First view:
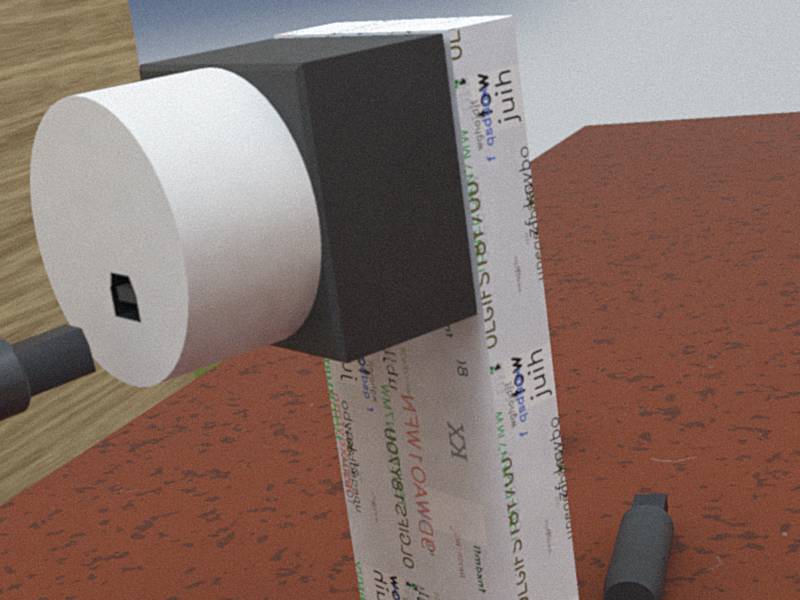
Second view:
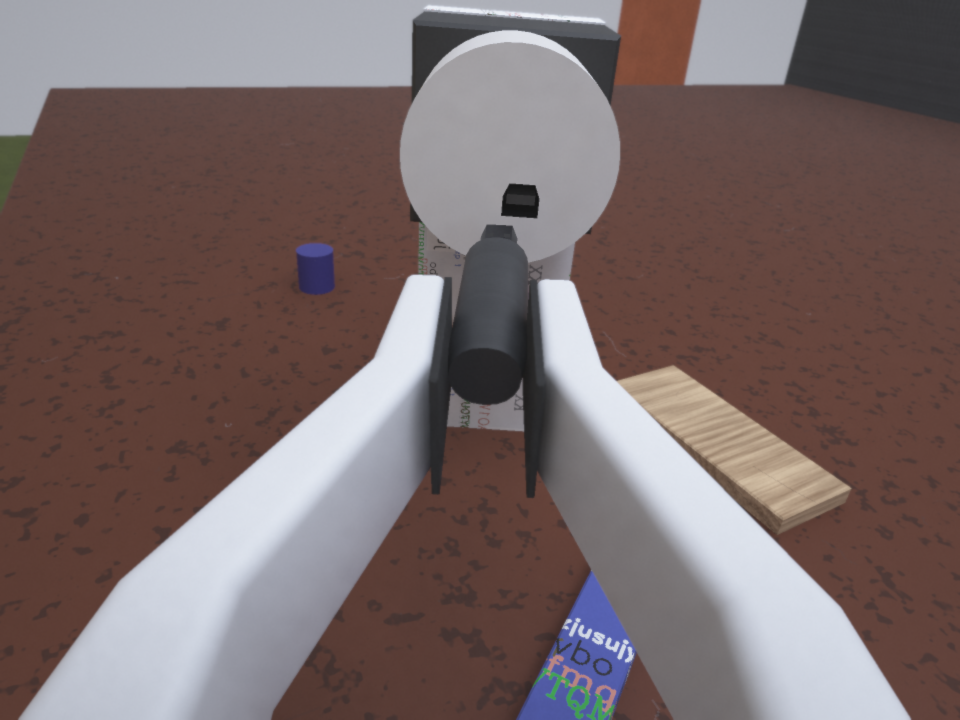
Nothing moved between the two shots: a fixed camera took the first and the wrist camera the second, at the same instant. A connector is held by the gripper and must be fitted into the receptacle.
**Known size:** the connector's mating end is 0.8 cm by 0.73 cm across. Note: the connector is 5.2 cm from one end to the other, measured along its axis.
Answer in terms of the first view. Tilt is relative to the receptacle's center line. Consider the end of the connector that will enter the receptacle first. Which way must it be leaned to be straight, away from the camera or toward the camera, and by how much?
Away from the camera, 3.0°
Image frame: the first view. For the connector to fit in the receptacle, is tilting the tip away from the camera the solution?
Yes
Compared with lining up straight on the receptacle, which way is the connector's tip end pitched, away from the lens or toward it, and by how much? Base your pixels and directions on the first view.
Toward the lens, 3.0°
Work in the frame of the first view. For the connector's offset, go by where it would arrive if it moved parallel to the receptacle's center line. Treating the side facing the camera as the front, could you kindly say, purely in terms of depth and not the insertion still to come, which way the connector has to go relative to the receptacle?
Toward the front
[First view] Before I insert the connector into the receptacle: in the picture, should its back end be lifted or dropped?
Lifted
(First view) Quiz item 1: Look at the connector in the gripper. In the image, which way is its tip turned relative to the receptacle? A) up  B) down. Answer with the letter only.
A
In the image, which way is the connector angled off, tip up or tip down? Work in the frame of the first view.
Tip up
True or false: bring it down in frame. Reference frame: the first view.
False
